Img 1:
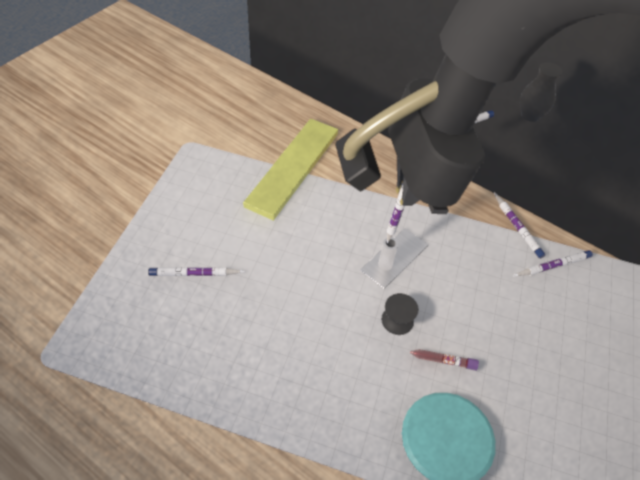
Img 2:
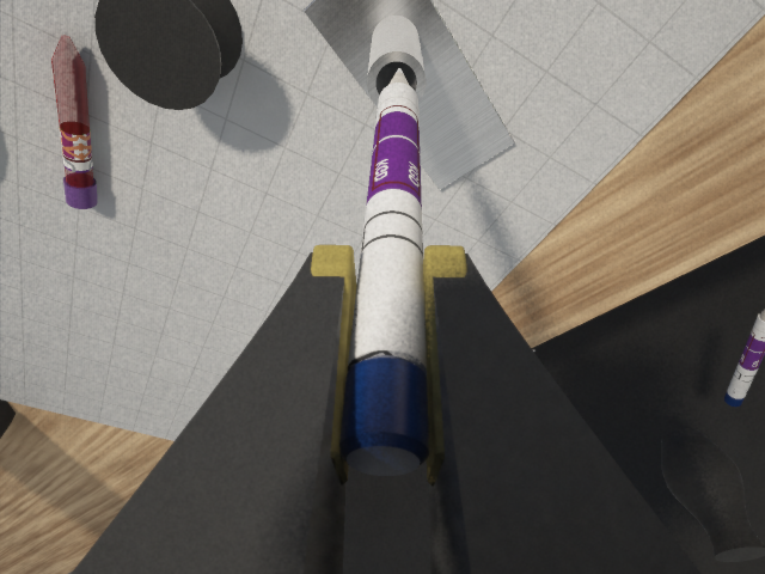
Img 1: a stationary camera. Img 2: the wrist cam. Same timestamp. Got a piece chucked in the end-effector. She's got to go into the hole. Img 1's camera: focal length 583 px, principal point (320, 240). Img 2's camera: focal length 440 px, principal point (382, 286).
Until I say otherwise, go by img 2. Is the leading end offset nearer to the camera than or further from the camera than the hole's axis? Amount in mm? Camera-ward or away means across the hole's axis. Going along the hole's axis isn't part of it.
Nearer, 4 mm
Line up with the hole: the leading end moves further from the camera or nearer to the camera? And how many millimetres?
Further, 4 mm
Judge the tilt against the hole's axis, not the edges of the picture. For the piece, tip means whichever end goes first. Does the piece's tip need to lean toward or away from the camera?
It needs to lean away from the camera.
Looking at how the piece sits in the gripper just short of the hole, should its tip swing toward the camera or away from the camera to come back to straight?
Its tip should swing 3° away from the camera.
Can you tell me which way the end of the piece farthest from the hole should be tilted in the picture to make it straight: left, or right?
Right
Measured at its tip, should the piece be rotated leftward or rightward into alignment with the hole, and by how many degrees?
Leftward, 2°
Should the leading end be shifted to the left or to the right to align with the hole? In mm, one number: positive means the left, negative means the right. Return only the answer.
1
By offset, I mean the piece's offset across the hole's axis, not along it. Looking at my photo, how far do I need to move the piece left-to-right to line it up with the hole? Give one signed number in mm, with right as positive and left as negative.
-1 mm
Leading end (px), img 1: (387, 242)
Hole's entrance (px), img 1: (390, 243)
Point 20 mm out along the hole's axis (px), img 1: (393, 232)
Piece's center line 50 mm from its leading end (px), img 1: (396, 214)
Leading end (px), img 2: (399, 70)
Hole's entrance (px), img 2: (396, 83)
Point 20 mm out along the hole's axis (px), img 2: (397, 111)
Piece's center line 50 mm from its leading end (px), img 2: (395, 167)
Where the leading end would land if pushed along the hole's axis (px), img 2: (399, 68)
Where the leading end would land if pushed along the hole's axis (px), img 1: (387, 243)
